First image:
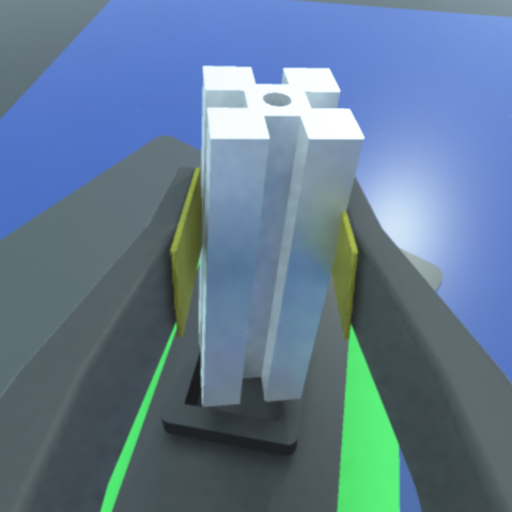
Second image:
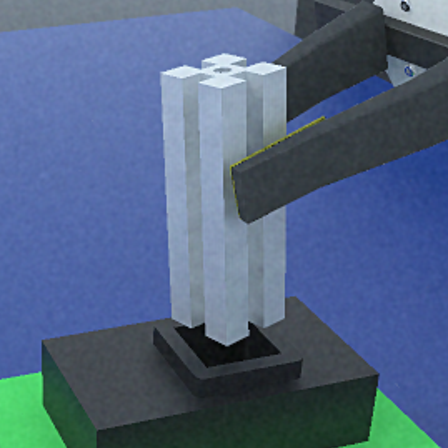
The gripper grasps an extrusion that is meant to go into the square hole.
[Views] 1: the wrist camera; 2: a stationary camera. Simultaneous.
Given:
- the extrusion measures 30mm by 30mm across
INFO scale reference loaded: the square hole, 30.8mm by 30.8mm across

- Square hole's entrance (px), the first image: (241, 368)
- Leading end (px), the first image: (246, 359)
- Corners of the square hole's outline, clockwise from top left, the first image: (208, 323), (292, 337), (278, 421), (183, 404)
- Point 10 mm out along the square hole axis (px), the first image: (240, 352)
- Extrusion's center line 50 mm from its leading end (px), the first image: (259, 251)
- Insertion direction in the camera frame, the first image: [-0.02, 0.75, 0.66]
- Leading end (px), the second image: (227, 318)
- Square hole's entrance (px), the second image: (226, 340)
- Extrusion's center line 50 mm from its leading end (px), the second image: (225, 195)
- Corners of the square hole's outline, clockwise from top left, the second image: (173, 327), (244, 315), (281, 353), (206, 367)
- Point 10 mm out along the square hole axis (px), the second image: (228, 317)
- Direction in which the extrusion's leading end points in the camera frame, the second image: [0.09, 0.88, 0.46]
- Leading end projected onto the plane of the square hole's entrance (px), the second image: (226, 337)
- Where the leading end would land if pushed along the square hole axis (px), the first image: (247, 372)

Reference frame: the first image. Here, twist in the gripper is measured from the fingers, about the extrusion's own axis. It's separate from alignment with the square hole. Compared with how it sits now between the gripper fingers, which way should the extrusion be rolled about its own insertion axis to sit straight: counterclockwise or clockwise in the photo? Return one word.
clockwise

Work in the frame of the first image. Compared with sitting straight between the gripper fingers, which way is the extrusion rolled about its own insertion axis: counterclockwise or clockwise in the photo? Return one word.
counterclockwise

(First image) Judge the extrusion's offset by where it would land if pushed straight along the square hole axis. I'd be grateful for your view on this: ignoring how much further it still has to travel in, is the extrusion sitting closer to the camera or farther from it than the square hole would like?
closer

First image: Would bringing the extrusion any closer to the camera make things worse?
Yes

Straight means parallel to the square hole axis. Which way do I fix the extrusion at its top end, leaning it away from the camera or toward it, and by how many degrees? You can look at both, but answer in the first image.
Toward the camera, 3°

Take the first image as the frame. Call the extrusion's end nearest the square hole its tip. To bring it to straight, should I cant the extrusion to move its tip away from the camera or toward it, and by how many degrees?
Tip away from the camera, 3°

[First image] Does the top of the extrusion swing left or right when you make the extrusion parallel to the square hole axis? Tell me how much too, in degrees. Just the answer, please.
Left, 4°

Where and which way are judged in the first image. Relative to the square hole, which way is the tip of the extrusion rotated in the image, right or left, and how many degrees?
Left, 4 degrees

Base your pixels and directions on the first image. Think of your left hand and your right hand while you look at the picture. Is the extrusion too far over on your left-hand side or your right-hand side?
It's too far over on the right-hand side.

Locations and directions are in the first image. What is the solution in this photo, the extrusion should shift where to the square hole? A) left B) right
A

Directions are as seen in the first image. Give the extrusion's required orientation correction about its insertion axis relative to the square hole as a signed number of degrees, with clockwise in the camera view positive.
18°

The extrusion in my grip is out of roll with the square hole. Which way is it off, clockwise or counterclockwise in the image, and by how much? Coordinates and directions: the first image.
Counterclockwise, by 18°.
